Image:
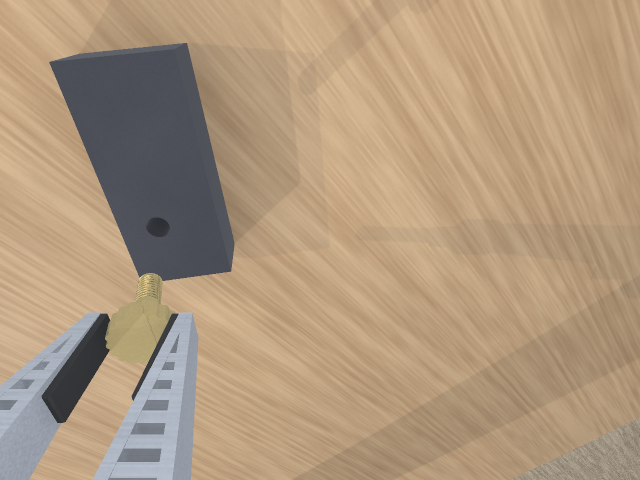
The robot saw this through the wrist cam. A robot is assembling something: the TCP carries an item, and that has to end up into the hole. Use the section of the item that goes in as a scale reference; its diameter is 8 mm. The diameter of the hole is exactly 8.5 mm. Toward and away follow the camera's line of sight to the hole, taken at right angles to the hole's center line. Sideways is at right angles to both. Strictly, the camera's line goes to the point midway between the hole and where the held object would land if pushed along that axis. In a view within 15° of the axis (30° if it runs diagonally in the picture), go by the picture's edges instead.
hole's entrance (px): (158, 227)
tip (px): (150, 281)
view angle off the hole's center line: 33°
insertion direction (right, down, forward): [-0.12, -0.52, 0.84]
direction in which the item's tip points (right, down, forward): [-0.28, -0.50, 0.82]
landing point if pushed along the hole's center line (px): (163, 251)
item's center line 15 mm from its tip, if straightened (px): (138, 311)
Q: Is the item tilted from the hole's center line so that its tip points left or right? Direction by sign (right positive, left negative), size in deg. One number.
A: -8
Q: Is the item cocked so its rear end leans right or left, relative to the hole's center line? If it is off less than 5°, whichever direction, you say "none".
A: right
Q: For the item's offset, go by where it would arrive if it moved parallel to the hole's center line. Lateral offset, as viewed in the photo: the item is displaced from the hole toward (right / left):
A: Right
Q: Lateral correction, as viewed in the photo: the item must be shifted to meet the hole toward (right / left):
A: Left
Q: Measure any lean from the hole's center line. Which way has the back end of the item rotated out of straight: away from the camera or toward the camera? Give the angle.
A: Toward the camera, 5°
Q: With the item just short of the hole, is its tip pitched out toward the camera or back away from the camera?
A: Back away from the camera
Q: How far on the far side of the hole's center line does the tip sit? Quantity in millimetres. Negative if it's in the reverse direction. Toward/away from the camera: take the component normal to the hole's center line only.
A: 9.5
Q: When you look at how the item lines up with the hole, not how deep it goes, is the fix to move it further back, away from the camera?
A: No
